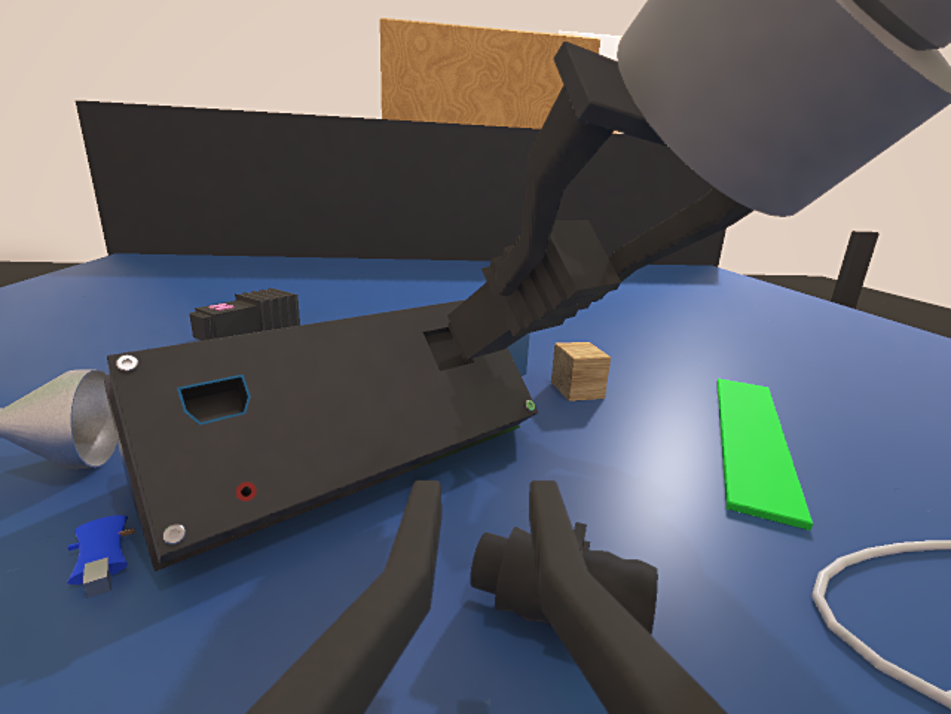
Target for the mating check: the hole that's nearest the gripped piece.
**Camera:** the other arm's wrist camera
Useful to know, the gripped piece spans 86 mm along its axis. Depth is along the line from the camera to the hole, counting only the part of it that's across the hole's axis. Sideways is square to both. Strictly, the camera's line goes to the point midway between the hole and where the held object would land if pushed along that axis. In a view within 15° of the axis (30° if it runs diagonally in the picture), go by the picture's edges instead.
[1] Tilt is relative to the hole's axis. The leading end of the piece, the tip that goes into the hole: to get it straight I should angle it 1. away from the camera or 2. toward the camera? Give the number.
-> 1
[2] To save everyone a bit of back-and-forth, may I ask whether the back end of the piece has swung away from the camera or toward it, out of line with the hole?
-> Away
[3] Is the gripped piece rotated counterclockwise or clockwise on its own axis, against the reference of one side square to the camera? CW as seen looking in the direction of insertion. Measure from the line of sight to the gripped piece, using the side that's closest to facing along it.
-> clockwise
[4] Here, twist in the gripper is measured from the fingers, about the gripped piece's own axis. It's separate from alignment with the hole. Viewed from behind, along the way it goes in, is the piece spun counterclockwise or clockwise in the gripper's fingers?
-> counterclockwise
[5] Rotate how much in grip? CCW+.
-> -17°
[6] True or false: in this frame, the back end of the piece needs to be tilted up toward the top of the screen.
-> True
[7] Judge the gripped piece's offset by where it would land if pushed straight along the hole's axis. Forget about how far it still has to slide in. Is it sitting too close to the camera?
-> No
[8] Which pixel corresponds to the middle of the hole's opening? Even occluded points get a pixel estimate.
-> (449, 347)
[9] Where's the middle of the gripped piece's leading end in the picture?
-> (468, 338)
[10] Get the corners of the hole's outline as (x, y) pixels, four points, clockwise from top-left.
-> (422, 331), (457, 325), (474, 362), (439, 371)
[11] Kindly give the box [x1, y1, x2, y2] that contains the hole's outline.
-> [422, 325, 474, 371]
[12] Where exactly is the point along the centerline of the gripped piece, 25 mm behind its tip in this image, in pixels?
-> (496, 318)
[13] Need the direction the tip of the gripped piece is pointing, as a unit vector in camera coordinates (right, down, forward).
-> [-0.58, 0.40, 0.71]
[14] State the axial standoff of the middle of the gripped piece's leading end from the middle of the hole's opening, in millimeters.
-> 11
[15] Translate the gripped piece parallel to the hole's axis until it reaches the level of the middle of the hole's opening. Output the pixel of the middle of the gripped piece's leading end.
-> (459, 347)
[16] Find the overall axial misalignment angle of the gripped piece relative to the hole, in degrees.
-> 5
